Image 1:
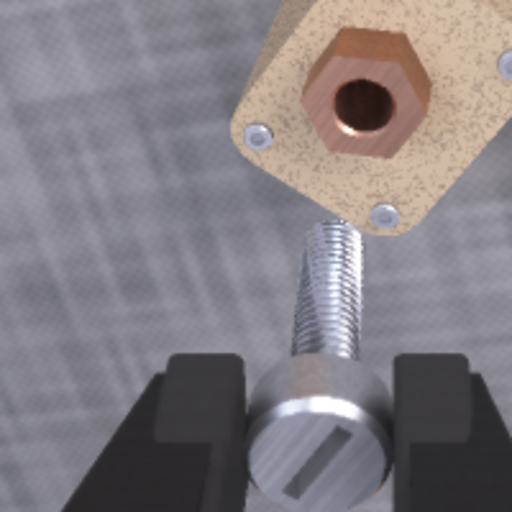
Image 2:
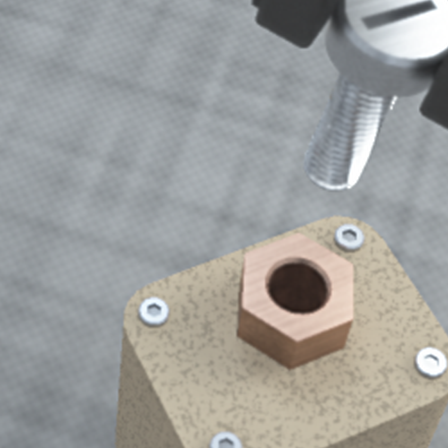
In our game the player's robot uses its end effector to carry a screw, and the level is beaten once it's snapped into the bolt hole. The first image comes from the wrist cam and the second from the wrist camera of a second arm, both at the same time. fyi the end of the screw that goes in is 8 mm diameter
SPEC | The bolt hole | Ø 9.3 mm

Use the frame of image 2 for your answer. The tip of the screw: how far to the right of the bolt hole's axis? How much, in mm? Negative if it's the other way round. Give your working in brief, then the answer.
Tip at [329, 168], bolt hole at [298, 285]
Gap along the axis ≈ 31.9 mm
Pushed straight in, it lands at [300, 286]
Its miss has a component of 2.7 px to the right
Scale that way ≈ 6.48 px/mm
Offset = 2.7 / 6.48 = 0.4 mm
=> 0.4

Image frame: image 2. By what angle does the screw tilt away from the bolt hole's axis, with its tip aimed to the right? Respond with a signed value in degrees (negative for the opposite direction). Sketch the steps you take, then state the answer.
Tip at [329, 168]
30 mm back along its center line: [389, 37]
If it were straight, that would be at [364, 29]
The difference has a component of 26.5 px to the right
At about 8.17 px/mm, that's 26.5 / 8.17 = 3.2 mm
Its tail end leans asin(3.2 / 30) = 6° that way, so its tip points to the left
=> -6

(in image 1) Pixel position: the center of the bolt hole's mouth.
[363, 108]

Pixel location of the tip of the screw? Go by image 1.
[333, 243]

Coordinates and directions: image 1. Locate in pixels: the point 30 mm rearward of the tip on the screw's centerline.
[319, 426]

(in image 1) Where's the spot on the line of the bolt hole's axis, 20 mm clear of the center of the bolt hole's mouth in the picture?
[344, 187]

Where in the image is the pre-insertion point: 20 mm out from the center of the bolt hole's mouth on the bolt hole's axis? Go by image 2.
[315, 214]

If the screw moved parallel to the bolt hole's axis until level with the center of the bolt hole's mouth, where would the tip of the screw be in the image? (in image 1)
[365, 108]

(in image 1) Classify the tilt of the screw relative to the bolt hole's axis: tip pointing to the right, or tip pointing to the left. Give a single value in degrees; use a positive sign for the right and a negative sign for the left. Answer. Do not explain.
-6

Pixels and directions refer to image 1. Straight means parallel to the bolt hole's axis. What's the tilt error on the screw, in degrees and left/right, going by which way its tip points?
6° left
